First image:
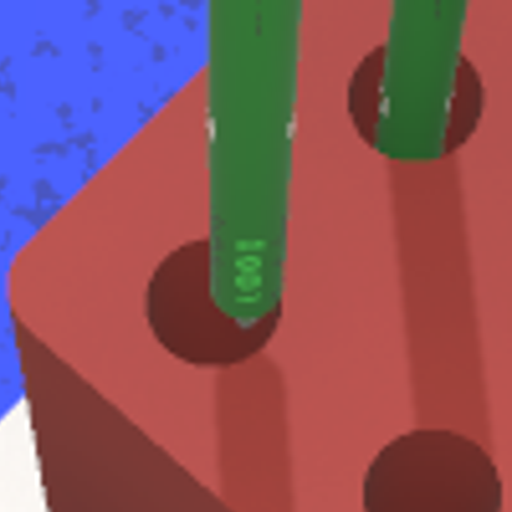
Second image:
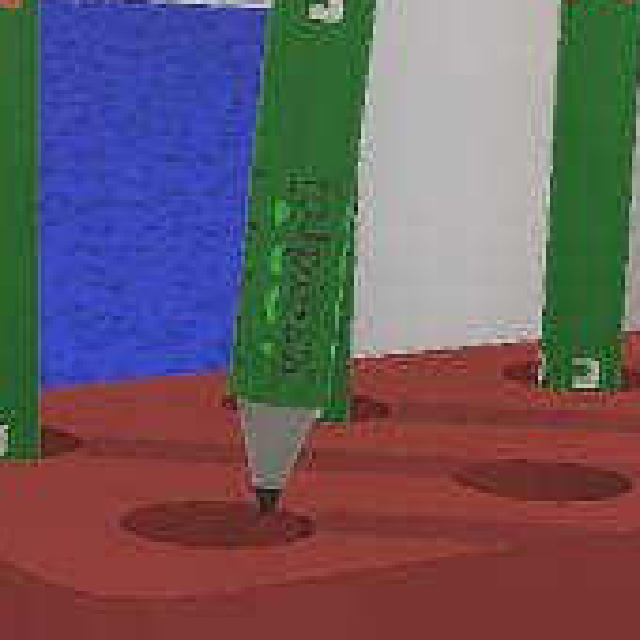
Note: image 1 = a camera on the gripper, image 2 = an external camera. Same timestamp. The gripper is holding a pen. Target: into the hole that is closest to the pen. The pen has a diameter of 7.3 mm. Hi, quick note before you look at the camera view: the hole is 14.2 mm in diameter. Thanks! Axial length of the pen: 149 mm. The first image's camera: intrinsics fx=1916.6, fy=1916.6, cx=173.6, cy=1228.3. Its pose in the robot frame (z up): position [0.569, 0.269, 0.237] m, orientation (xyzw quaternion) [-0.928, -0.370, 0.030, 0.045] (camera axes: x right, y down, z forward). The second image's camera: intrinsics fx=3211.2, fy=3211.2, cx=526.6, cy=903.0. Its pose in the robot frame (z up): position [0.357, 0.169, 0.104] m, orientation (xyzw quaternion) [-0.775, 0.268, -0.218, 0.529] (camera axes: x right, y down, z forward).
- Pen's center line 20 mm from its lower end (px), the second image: (296, 240)
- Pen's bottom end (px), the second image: (265, 514)
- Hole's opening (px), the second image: (217, 524)
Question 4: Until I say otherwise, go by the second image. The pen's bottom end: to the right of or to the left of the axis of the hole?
Right
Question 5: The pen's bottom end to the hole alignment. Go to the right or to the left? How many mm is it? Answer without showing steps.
3 mm left
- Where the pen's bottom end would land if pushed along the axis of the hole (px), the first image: (245, 327)
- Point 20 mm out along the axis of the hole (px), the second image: (224, 244)
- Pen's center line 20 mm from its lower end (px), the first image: (248, 220)
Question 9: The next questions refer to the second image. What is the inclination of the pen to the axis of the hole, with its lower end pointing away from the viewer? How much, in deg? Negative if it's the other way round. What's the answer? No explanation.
1
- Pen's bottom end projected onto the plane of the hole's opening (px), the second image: (265, 517)
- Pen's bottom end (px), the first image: (245, 326)
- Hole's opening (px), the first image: (213, 302)
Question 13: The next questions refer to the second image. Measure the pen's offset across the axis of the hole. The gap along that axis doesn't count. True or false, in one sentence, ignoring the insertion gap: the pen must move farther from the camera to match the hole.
False, it must not move farther from the camera.
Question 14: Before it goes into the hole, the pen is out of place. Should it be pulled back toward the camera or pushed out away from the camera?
Pulled back
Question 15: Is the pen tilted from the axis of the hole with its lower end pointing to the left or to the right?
Left
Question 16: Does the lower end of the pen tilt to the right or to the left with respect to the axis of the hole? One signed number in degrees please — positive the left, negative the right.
5
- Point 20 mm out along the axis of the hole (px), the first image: (213, 176)
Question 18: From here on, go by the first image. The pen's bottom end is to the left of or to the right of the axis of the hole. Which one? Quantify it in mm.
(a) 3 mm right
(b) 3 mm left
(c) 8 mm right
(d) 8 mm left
a
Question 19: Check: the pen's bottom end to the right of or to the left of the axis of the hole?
Right
